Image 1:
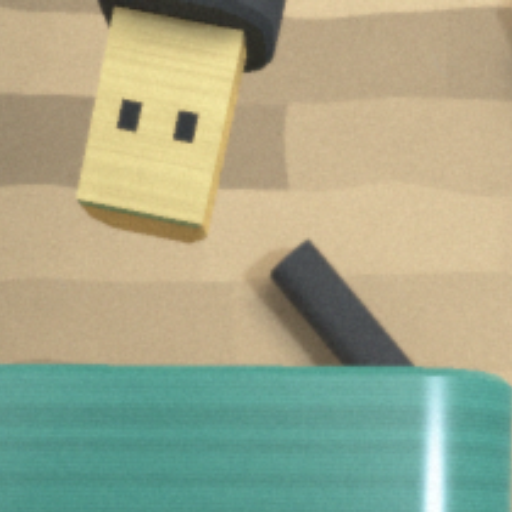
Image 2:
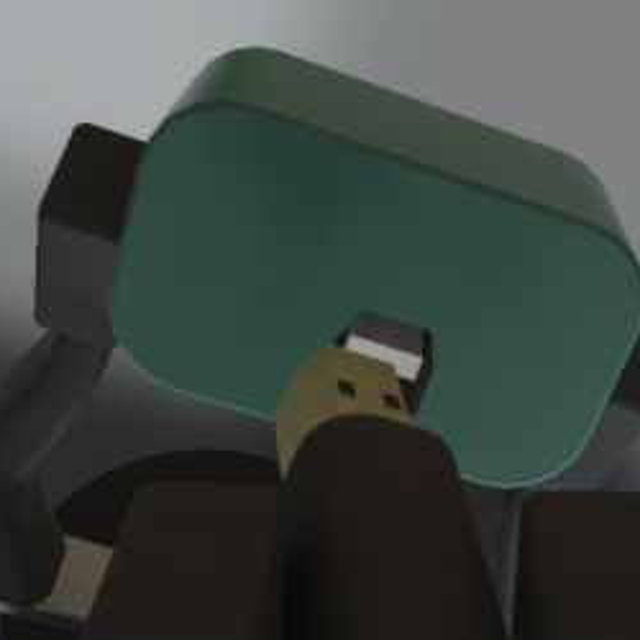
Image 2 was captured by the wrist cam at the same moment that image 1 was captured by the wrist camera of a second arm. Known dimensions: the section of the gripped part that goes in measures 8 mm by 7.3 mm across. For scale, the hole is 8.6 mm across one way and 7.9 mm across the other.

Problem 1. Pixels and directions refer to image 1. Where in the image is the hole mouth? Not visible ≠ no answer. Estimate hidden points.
[198, 384]

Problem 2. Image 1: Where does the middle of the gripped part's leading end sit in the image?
[145, 226]

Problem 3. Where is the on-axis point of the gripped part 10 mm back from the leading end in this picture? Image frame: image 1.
[178, 67]

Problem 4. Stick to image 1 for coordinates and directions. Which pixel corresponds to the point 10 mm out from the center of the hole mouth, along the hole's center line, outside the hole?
[199, 227]

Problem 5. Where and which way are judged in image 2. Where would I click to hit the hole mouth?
[382, 361]

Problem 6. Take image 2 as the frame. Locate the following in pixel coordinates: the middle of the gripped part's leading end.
[340, 390]

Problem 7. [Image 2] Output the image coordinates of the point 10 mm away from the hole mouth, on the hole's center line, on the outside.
[379, 414]

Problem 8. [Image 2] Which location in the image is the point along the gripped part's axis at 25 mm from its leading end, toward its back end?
[387, 623]

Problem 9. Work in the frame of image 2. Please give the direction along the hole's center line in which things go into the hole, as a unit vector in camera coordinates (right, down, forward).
[0.00, -0.51, 0.86]

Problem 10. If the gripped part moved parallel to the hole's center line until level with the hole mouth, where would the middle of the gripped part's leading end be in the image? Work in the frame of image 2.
[346, 337]

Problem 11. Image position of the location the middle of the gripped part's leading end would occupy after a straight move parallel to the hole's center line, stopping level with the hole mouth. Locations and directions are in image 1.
[144, 386]

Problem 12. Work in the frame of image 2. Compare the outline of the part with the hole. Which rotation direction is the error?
Clockwise

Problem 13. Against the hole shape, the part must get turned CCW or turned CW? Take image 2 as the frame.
CCW

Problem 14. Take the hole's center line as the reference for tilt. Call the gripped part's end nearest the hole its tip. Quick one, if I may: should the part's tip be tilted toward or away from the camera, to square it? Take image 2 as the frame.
Away

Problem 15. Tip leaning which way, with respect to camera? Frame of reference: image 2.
Toward the camera.

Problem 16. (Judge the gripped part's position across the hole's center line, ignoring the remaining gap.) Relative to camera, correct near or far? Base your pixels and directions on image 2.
Far

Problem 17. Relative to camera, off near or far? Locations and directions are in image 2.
Near

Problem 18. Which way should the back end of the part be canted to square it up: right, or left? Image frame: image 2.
It should be canted left.

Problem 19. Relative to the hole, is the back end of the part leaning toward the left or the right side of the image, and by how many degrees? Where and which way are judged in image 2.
Toward the right side, 10 degrees

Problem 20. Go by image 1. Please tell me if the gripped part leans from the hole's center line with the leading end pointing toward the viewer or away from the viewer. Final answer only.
away
